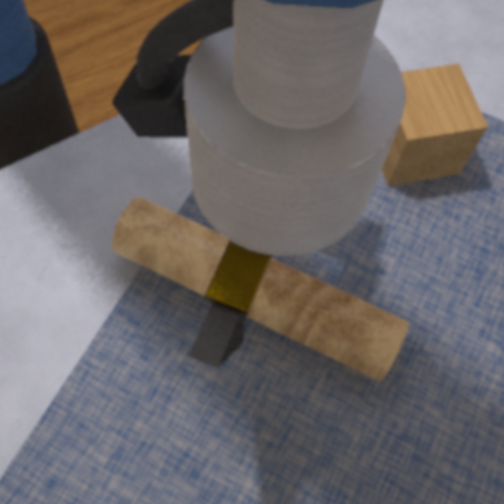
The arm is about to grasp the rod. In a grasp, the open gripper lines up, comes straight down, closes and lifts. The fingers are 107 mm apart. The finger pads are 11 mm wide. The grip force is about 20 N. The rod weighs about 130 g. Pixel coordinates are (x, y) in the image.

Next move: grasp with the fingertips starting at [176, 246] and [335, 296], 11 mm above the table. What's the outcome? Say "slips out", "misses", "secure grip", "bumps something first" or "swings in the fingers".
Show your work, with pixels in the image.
Way in: a finger hits the rod at [170, 231].
Answer: bumps something first
